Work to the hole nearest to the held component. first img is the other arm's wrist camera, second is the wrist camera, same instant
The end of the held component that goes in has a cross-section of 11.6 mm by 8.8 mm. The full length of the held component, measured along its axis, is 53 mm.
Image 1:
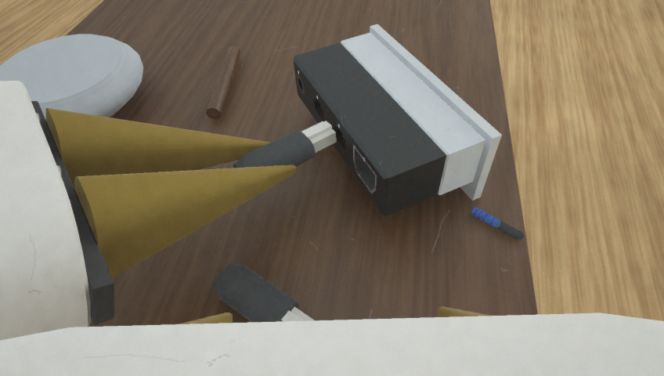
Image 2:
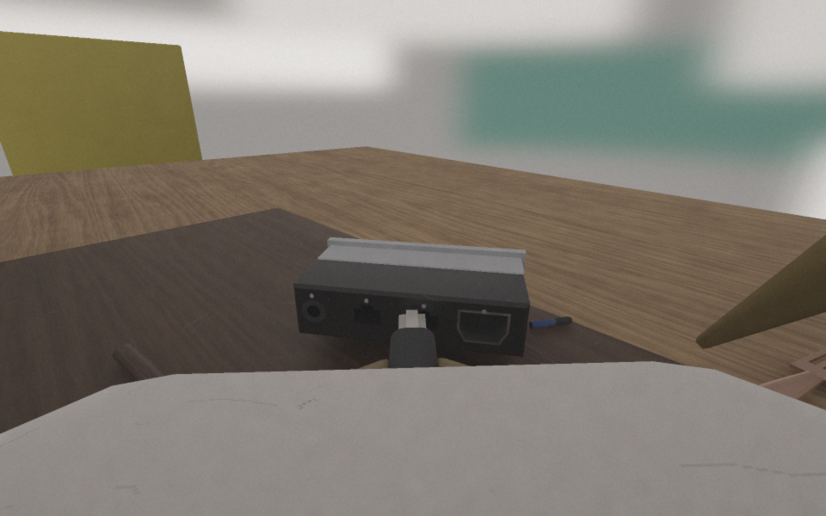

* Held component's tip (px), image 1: [329, 131]
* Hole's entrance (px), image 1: [339, 138]
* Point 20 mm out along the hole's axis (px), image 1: [304, 150]
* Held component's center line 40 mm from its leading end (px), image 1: [263, 164]
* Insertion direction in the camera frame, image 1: [0.90, -0.35, 0.25]
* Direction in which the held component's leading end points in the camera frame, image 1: [0.81, -0.45, 0.37]
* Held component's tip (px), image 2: [412, 320]
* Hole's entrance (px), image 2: [423, 322]
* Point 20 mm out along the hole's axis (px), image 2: [416, 347]
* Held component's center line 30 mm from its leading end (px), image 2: [413, 361]
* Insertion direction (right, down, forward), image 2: [0.17, -0.36, 0.92]
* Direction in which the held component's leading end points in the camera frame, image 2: [-0.01, -0.34, 0.94]
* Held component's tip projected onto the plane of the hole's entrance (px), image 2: [413, 316]
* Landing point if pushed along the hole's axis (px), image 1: [335, 129]

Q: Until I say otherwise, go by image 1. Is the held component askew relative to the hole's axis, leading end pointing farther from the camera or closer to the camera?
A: Farther

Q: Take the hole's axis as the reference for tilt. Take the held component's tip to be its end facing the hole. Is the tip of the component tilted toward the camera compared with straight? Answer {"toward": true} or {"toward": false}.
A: {"toward": false}

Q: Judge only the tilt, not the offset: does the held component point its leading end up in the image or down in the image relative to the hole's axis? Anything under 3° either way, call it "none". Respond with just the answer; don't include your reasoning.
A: Up

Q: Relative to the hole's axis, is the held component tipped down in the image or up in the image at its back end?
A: Down

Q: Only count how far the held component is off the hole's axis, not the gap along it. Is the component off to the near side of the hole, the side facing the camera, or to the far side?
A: far

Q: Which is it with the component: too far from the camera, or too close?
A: Too far from the camera, 1.7 mm.

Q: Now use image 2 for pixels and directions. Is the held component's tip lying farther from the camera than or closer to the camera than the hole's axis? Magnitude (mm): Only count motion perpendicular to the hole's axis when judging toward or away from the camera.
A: Closer, 1.3 mm

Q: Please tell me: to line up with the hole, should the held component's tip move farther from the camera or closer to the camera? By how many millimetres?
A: Farther, 1.3 mm

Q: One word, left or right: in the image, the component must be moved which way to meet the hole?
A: right

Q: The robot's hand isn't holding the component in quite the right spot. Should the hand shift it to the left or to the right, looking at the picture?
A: It should shift it to the right.
